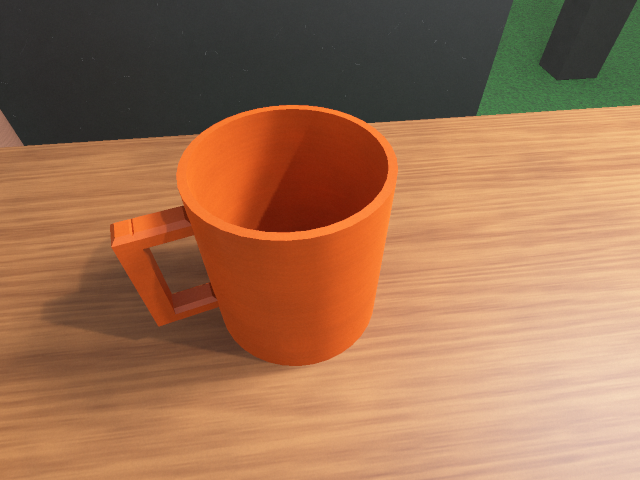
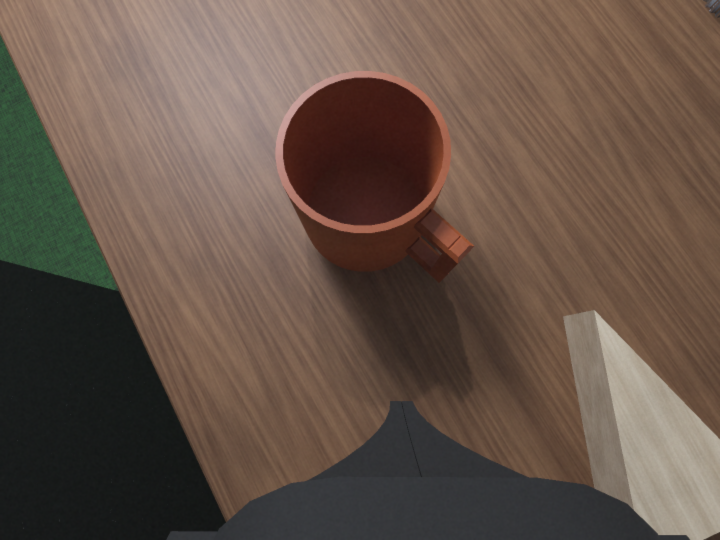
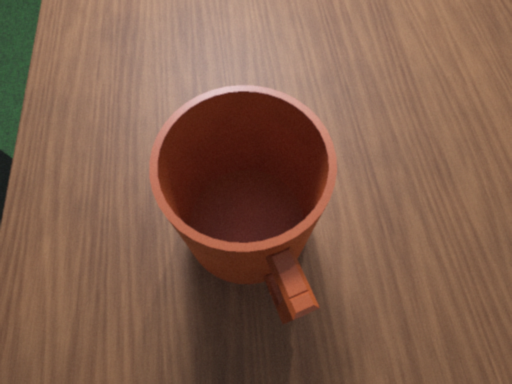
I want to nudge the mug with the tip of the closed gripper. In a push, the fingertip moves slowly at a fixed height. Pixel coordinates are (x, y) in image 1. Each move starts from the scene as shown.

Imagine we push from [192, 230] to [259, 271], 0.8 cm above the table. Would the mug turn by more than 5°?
No.

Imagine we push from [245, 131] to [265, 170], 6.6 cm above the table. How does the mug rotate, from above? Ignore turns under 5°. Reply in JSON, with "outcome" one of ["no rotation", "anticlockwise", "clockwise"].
{"outcome": "no rotation"}

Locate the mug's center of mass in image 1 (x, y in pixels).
[282, 252]
